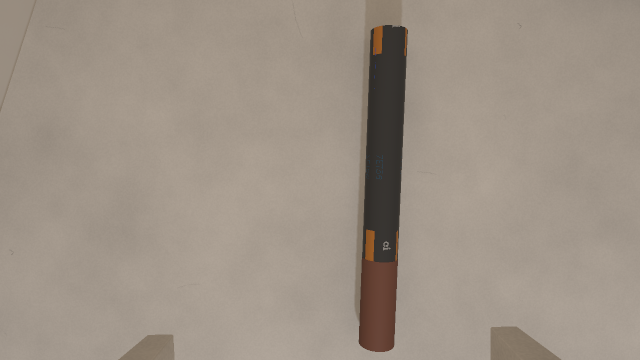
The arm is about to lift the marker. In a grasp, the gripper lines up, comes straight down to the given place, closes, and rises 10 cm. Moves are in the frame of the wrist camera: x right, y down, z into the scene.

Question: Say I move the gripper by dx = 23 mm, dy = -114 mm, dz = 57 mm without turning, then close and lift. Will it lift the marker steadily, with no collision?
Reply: Yes.
